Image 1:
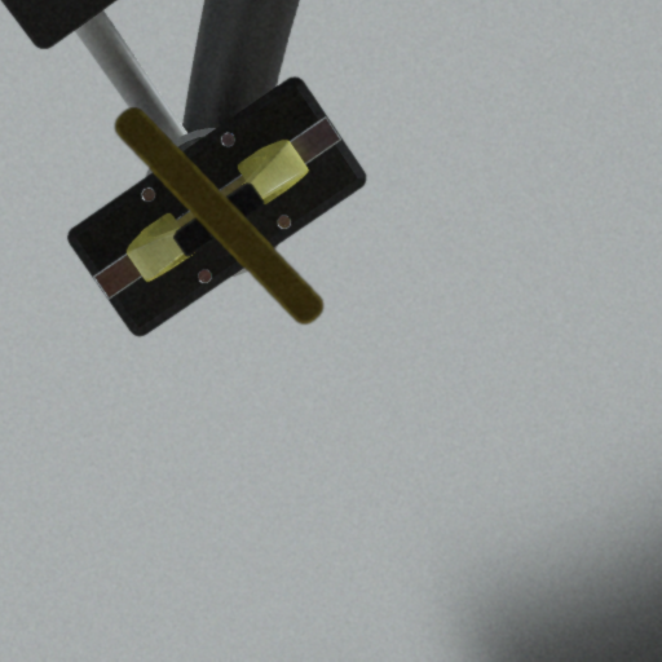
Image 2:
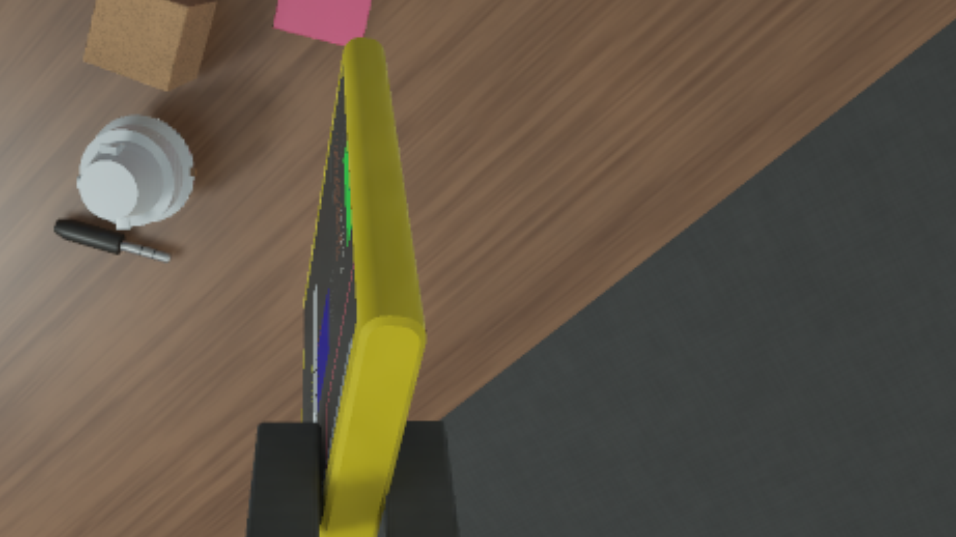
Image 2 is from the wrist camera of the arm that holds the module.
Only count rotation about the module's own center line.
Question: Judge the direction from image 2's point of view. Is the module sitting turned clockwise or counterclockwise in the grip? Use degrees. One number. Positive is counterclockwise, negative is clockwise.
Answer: -9
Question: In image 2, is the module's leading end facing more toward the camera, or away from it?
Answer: away
